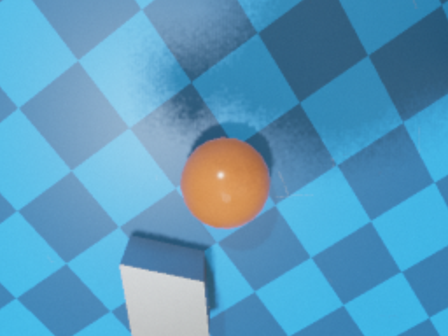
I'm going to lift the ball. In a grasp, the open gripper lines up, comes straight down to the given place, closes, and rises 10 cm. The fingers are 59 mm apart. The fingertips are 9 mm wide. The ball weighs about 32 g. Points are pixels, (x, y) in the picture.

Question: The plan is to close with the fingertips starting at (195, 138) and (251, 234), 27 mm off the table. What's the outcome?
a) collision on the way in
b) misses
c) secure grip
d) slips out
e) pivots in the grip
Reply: c
